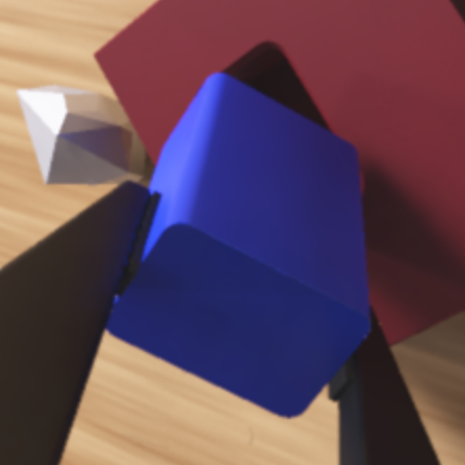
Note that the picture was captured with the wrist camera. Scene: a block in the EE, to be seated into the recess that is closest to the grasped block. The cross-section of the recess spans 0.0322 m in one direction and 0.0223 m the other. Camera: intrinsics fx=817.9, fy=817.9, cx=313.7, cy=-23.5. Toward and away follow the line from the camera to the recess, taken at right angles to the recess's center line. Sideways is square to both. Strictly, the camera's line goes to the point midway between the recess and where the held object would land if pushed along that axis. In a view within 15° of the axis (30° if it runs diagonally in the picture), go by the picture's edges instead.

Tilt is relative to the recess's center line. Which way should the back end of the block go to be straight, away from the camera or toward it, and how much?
Away from the camera, 15 degrees.

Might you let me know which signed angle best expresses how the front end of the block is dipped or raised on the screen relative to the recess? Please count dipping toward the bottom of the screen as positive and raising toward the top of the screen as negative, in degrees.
-25°

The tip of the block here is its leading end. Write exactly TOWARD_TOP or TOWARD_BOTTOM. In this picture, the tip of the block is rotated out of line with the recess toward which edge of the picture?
TOWARD_TOP

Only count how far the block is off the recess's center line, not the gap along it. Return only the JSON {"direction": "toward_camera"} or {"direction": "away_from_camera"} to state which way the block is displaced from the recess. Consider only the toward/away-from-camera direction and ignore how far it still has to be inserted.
{"direction": "toward_camera"}

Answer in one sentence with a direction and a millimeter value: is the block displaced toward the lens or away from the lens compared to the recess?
It is displaced 1.9 mm toward the lens.

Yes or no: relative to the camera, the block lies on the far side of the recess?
No

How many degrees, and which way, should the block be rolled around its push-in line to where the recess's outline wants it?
19° clockwise.

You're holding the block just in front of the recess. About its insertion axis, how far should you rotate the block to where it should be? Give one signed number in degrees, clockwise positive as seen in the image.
+19°
